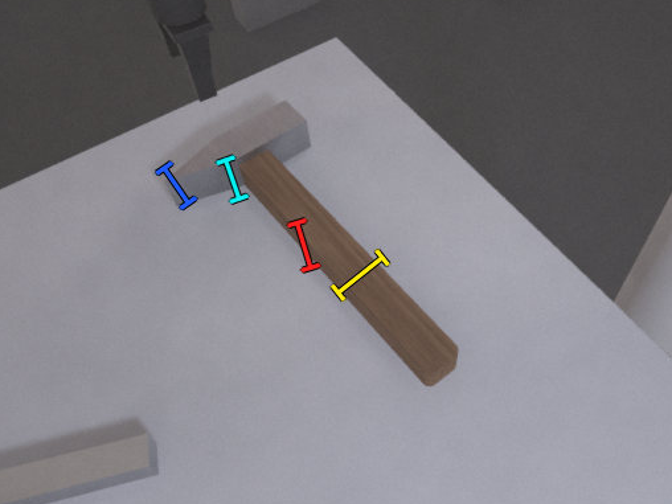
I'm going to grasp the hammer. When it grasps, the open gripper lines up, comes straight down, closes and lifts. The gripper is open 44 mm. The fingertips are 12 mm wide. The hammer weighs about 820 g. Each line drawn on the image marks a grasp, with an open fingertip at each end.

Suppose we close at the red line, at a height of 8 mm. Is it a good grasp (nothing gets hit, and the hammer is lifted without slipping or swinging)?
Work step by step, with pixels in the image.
Open fingertips: [297, 222] and [310, 267]
Way in: a finger hits the hammer at [299, 200].
Answer: No.
